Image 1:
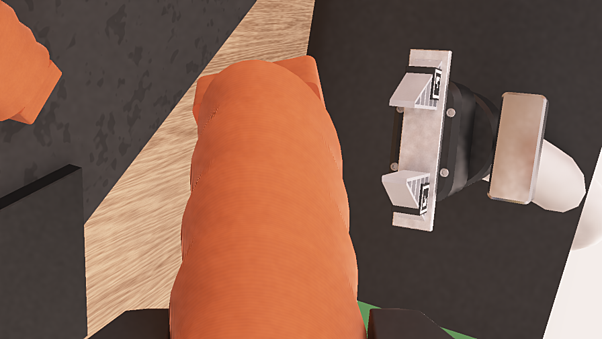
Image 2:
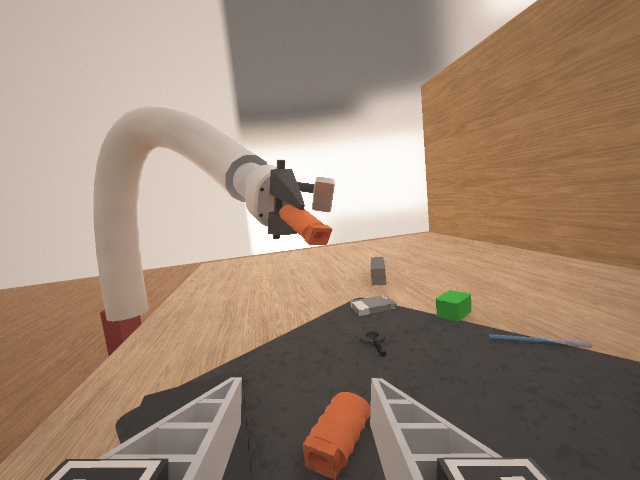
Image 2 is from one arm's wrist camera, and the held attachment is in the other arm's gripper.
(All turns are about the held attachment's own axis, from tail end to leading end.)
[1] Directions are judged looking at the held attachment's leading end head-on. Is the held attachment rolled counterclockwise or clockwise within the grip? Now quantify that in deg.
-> clockwise, 12°

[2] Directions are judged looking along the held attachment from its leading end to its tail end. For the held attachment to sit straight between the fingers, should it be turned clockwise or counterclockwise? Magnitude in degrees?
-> counterclockwise, 12°

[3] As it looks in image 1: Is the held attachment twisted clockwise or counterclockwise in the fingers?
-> counterclockwise
